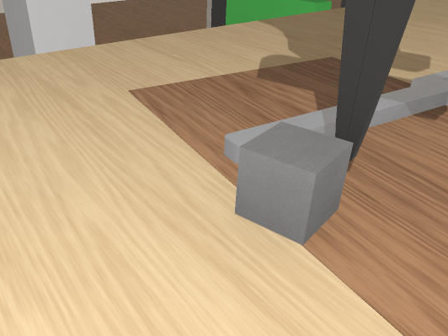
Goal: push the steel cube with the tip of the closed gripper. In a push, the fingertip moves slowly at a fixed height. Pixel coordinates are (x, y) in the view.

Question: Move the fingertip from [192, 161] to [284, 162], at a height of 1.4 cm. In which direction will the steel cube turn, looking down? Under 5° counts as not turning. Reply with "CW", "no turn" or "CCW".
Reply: CW
